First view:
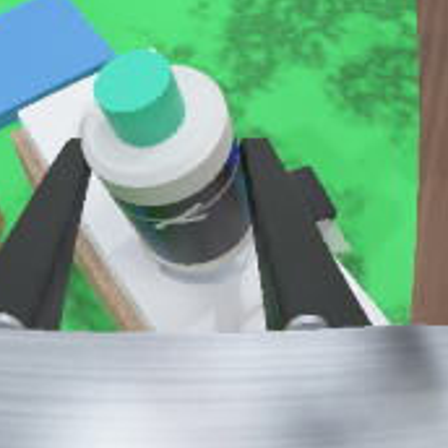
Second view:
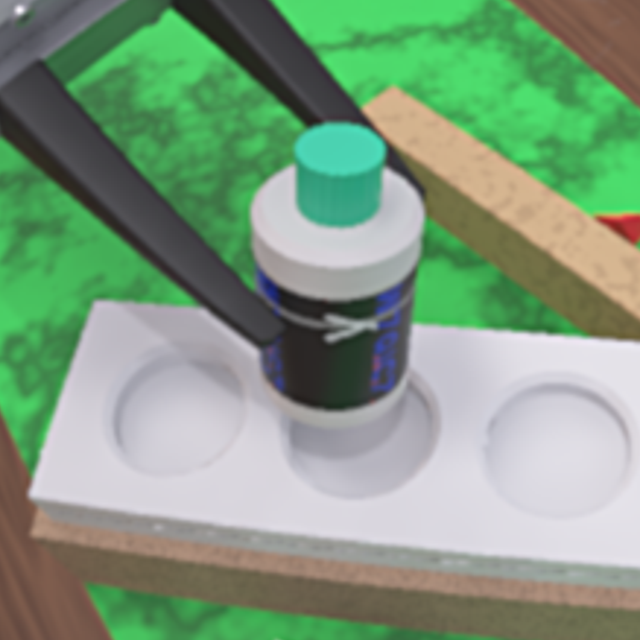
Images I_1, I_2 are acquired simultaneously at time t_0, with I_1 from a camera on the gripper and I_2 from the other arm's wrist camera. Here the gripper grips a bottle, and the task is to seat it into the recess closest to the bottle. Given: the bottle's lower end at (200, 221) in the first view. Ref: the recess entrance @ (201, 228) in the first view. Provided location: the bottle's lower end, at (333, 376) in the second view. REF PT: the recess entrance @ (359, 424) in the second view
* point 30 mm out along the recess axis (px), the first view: (203, 173)
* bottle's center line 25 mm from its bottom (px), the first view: (177, 174)
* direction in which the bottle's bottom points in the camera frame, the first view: [0.25, 0.53, 0.81]
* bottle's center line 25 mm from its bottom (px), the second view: (335, 294)
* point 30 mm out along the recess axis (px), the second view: (340, 356)
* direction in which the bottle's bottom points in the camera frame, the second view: [-0.13, 0.67, 0.73]
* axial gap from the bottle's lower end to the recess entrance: 14.8 mm
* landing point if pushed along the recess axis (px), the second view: (343, 408)
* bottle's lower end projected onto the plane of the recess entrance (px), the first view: (199, 245)
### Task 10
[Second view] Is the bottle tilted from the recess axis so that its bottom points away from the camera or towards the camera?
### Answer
towards
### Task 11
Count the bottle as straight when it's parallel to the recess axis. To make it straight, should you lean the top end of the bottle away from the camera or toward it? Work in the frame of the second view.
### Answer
toward
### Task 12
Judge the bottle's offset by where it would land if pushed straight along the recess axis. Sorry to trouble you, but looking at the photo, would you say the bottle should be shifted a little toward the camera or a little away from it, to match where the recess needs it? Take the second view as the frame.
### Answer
toward
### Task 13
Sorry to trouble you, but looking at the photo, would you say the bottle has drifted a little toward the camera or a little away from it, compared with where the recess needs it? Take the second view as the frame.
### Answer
away
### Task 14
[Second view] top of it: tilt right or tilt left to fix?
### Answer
left
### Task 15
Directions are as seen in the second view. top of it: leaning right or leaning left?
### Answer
right
